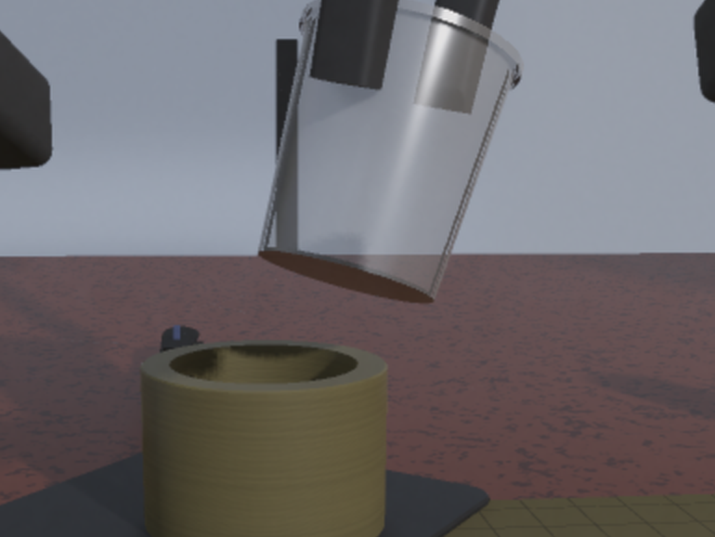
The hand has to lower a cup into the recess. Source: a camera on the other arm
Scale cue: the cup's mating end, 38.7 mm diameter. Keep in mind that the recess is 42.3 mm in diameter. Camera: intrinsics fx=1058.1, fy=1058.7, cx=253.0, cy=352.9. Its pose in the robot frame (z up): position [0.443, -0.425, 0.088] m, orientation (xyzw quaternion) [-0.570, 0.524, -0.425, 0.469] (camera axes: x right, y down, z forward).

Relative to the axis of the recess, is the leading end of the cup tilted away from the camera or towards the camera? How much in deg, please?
towards, 14.1 degrees
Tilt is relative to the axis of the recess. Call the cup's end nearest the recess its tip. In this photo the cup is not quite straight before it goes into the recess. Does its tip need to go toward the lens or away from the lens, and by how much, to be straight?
Away from the lens, 14.1°
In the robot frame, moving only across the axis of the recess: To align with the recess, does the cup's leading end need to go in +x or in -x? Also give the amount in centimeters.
+x, 0.8 cm
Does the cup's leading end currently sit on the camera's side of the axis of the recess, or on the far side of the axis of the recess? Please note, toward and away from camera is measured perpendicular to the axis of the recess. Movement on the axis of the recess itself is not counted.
camera's side
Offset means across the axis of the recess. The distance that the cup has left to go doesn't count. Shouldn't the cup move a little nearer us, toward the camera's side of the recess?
No
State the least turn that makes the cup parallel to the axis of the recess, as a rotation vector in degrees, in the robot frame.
[-15, -14, 0]
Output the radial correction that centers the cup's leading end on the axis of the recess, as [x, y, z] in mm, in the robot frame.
[7.8, 18.0, 0.0]
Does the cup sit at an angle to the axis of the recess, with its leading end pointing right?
no
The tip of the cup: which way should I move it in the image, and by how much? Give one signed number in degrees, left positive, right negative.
-15.7°
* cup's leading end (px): (345, 277)
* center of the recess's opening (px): (263, 362)
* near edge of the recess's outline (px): (259, 384)
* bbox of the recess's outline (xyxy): [169, 344, 357, 383]
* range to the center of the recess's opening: 23.8 cm
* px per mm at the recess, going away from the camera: 0.9
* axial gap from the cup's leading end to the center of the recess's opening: 2.0 cm
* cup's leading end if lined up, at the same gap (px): (263, 272)
